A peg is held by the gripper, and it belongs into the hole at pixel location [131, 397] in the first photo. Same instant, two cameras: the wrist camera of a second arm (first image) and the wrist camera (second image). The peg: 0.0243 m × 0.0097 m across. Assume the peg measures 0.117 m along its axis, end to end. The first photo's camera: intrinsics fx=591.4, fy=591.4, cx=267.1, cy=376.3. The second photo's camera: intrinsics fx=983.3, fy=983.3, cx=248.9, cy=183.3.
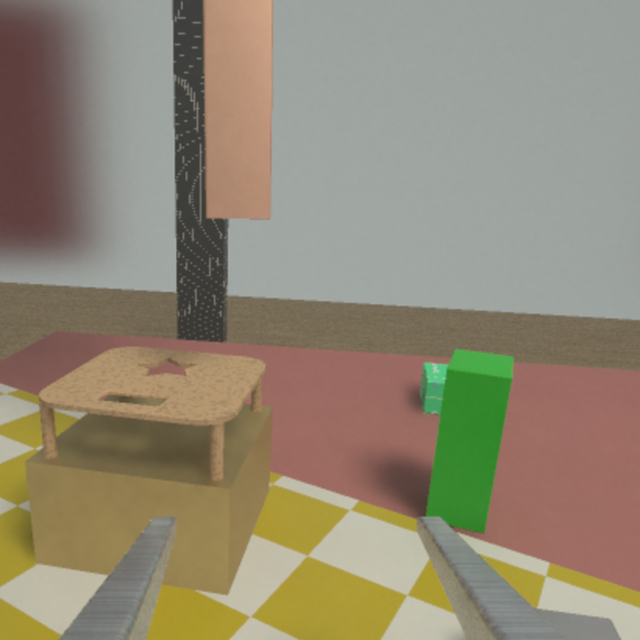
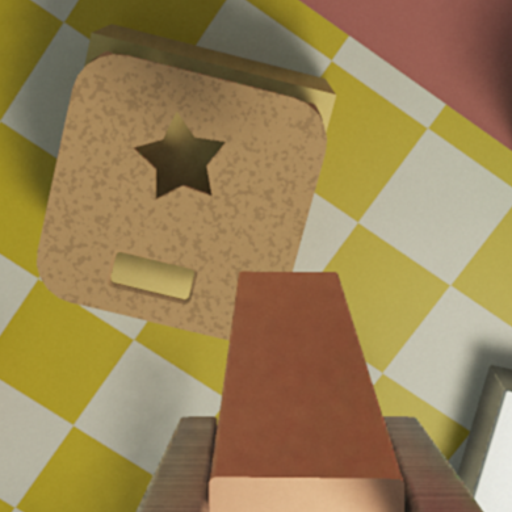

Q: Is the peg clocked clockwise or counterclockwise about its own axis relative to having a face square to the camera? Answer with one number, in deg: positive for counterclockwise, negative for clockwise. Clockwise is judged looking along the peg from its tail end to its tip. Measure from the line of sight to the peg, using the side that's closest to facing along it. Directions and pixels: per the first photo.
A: 0
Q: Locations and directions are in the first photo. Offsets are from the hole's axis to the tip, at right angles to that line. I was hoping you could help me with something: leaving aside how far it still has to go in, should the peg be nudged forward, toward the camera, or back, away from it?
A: forward
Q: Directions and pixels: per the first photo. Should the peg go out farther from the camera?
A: No
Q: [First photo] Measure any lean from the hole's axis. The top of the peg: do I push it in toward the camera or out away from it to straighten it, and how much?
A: In toward the camera, 5 degrees
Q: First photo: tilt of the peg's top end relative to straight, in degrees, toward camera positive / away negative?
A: -5°
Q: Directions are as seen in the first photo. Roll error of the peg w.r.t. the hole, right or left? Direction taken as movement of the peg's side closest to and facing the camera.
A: right
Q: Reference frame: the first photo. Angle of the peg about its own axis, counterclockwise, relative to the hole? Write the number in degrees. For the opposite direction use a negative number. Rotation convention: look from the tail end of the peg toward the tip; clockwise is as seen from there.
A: 14
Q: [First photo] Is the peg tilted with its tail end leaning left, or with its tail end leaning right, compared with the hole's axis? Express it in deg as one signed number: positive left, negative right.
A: 1
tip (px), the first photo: (238, 218)
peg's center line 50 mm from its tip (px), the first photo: (238, 75)
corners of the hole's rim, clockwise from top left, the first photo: (94, 398), (107, 389), (167, 395), (157, 405)
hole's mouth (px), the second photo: (152, 277)
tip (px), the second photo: (288, 291)
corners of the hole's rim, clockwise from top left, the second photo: (116, 251), (195, 270), (187, 302), (109, 283)
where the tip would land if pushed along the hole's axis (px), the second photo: (280, 220)
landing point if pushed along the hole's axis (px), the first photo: (235, 383)
